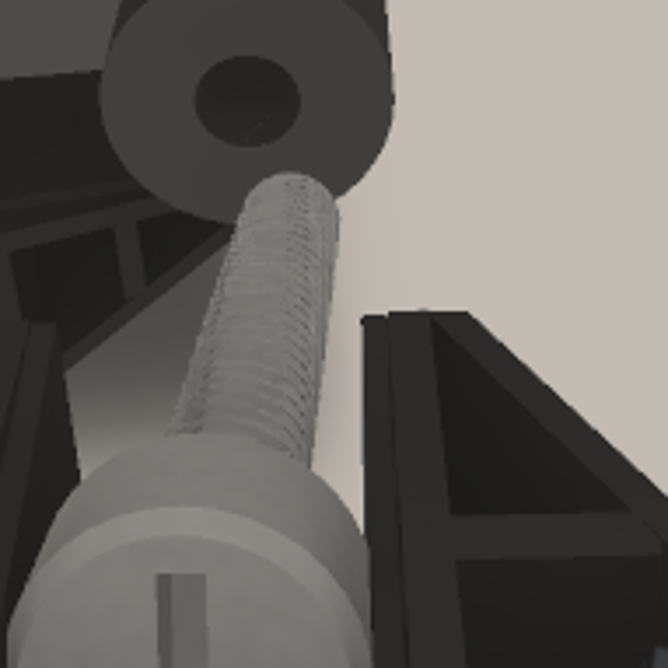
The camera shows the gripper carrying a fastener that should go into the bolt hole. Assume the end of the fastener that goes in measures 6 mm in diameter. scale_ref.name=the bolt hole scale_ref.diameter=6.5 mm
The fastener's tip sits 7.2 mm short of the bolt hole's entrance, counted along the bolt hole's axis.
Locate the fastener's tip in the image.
[290, 219]

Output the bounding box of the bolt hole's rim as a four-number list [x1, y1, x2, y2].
[194, 55, 300, 146]

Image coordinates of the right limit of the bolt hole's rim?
[300, 104]

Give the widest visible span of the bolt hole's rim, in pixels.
106

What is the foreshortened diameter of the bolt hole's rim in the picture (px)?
91

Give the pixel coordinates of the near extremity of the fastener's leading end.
[294, 171]

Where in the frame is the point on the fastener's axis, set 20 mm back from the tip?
[258, 362]

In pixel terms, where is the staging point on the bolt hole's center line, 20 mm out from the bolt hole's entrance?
[231, 308]

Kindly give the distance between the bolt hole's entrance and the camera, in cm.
9.6 cm

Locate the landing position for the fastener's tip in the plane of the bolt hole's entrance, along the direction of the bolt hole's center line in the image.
[292, 152]

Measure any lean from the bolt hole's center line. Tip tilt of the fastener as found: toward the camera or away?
As found, the tip is tilted 16.2° away from the camera.

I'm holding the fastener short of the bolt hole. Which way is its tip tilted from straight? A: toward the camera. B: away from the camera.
B

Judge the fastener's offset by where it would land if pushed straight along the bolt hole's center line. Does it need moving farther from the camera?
No.

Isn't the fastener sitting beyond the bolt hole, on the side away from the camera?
Yes

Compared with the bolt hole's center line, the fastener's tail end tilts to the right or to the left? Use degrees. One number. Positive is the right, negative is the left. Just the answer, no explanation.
-4.1

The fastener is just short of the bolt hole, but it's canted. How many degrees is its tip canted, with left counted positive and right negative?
-4.1°

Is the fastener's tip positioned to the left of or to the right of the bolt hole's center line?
Right

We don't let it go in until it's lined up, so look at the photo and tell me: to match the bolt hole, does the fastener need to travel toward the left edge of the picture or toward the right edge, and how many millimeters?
Toward the left edge, 2.9 mm
